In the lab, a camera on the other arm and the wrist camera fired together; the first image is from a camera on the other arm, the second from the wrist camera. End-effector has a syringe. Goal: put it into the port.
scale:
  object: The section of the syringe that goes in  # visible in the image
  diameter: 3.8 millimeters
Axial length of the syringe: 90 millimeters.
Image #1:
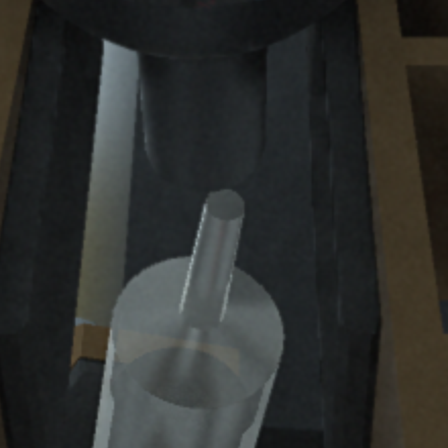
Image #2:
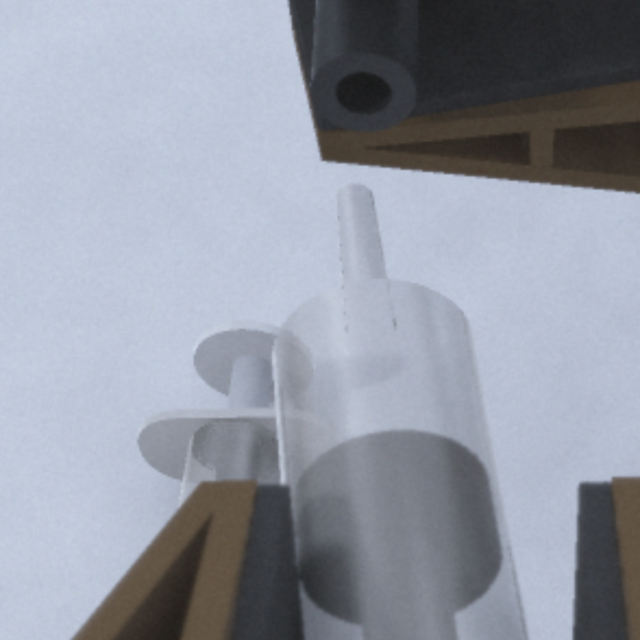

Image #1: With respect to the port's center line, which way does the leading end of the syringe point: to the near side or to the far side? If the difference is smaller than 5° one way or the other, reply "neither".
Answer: far side
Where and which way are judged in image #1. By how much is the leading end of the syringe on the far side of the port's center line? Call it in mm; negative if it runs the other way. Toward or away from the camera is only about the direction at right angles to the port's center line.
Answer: 0.5
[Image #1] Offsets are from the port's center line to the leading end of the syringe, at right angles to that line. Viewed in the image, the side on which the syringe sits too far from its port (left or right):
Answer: Right
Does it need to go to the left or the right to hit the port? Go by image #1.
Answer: left
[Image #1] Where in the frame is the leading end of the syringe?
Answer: (225, 204)
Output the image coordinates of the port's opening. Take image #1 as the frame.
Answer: (205, 140)
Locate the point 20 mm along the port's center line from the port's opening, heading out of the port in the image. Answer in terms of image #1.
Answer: (210, 270)
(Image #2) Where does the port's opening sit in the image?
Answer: (363, 93)
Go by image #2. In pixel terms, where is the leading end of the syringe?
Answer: (354, 198)
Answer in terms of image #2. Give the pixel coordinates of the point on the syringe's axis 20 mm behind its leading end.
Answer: (377, 378)
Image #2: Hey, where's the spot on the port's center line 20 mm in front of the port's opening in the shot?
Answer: (355, 285)
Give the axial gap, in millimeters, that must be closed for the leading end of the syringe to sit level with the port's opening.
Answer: 10.1 mm
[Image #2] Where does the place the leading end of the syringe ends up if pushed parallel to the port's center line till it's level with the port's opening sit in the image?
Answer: (358, 105)
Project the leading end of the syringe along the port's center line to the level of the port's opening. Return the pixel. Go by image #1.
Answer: (224, 133)
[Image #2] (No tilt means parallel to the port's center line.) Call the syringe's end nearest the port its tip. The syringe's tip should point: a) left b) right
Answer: b
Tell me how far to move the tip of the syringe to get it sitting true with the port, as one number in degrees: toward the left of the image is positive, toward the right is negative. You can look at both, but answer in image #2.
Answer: -6.3°
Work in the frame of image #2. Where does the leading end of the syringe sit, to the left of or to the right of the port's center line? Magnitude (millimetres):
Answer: 0.4 mm left
